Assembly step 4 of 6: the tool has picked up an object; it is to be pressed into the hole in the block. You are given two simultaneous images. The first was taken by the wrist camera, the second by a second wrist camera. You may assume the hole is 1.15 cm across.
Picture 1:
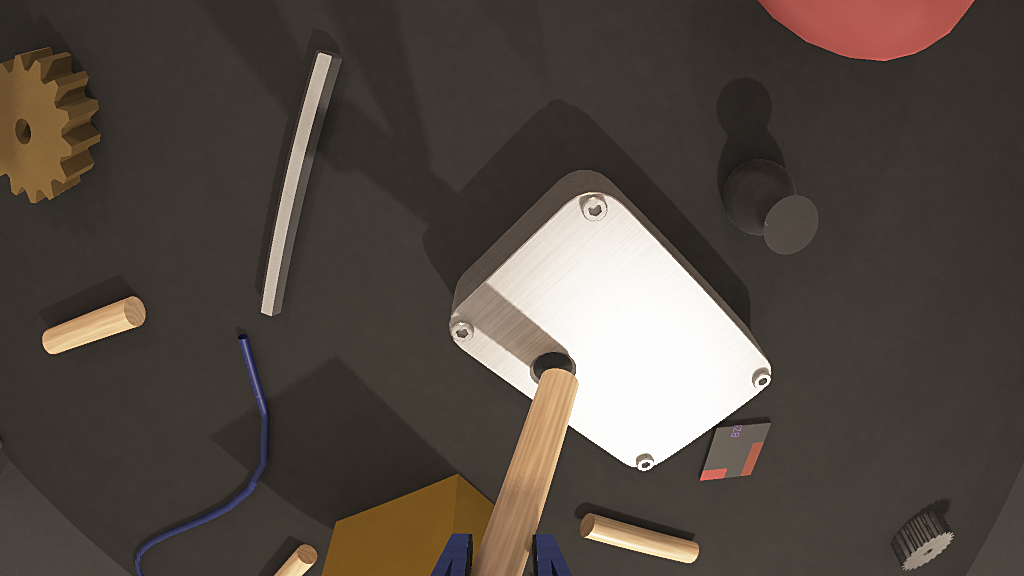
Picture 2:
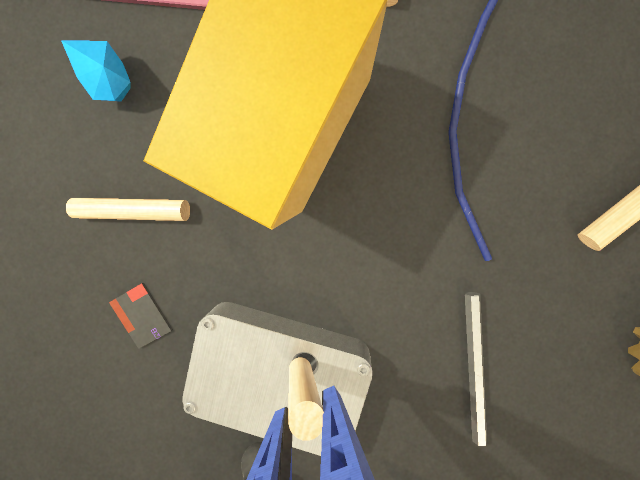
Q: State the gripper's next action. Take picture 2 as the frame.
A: Swing the object's rear end 5 degrees left and 20 degrees to the far side, pivoting on its leading end. Move the object 2 mm right and 1 mm to the near side. Then guide it straight in.
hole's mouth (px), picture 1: [553, 370]
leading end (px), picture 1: [559, 381]
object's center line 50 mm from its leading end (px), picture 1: [507, 541]
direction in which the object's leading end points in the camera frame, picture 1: [0.29, -0.63, 0.72]
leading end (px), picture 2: [300, 369]
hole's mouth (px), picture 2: [305, 364]
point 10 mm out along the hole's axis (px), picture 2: [302, 376]
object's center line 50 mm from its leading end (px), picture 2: [304, 405]
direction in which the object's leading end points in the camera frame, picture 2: [-0.07, 0.16, 0.98]
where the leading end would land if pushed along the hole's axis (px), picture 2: [301, 364]
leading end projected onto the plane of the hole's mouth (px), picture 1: [558, 372]
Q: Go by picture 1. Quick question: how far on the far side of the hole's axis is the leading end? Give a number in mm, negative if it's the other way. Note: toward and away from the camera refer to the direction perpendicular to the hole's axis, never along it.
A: 1
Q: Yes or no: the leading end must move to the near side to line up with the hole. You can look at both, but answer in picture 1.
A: yes
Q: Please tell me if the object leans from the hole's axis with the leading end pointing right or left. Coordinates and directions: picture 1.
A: right
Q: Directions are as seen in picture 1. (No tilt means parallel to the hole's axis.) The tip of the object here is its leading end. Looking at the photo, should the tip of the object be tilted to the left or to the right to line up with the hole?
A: To the left.
